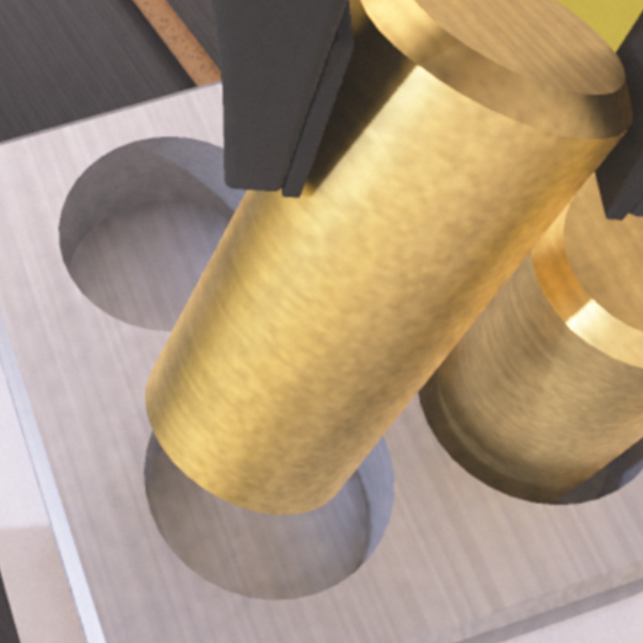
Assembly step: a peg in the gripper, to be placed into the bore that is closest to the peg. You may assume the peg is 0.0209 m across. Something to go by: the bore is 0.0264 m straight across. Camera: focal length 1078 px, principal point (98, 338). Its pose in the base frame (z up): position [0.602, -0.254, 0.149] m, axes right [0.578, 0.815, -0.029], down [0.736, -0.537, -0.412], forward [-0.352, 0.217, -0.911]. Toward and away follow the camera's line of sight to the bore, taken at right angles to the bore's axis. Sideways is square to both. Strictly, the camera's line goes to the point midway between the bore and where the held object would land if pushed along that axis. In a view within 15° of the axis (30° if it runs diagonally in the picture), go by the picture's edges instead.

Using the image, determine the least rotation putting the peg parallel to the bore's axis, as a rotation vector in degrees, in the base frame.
[29, 5, 0]
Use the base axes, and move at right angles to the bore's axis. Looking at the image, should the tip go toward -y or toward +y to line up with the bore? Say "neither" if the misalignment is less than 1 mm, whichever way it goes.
+y
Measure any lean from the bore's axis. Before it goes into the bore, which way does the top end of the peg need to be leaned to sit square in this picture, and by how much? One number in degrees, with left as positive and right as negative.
11.6°
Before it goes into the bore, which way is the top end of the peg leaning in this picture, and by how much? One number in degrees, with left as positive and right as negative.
-11.6°
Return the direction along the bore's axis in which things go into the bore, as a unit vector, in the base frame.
[0.00, 0.00, -1.00]
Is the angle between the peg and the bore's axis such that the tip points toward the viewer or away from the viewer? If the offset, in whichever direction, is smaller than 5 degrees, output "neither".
Toward
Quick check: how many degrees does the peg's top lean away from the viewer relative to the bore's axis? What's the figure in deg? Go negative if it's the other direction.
26.8
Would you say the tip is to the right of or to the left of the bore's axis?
Left
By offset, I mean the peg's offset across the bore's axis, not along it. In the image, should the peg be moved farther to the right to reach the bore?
Yes
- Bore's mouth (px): (268, 474)
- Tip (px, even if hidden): (239, 435)
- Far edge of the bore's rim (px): (303, 366)
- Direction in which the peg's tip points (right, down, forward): [-0.32, 0.68, 0.66]
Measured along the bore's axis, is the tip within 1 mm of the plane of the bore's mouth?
No
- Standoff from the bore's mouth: 11.9 mm
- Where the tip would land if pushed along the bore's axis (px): (229, 472)
